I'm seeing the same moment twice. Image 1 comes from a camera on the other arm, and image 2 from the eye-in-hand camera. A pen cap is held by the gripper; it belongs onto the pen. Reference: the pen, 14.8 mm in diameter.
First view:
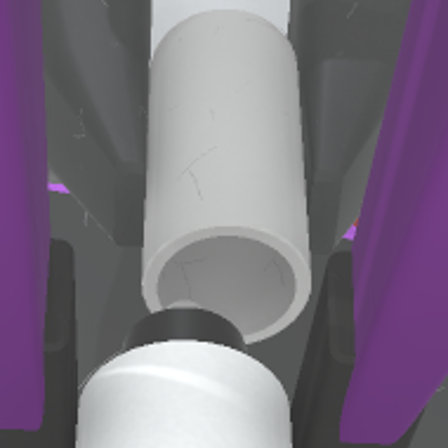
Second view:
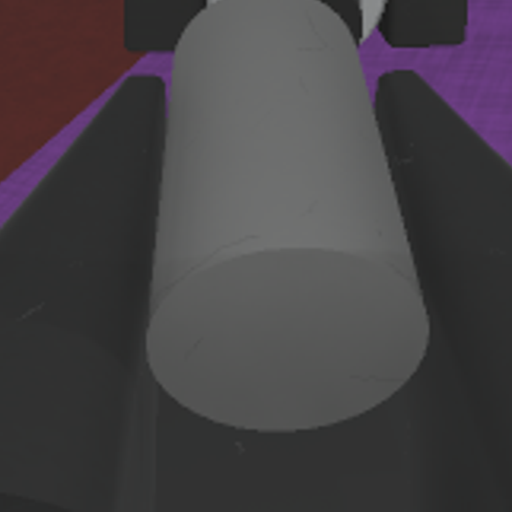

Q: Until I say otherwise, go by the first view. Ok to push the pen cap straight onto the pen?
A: Not yet. Move the pen cap 5 mm to the left and 1 mm further from the camera. Then push it straight on.
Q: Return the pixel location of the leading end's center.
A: [226, 288]
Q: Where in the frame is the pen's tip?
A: [184, 315]
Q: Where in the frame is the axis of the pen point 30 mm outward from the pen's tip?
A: [185, 146]
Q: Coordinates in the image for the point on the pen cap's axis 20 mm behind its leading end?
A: [224, 171]
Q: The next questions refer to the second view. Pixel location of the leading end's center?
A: [265, 68]
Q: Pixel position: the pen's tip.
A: [308, 57]
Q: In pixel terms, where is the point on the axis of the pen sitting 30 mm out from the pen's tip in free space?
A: [338, 247]
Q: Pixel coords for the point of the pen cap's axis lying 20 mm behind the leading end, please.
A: [275, 186]
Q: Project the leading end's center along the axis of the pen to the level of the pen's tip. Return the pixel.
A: [264, 51]
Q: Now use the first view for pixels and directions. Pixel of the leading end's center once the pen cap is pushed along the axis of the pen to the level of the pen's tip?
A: [226, 311]
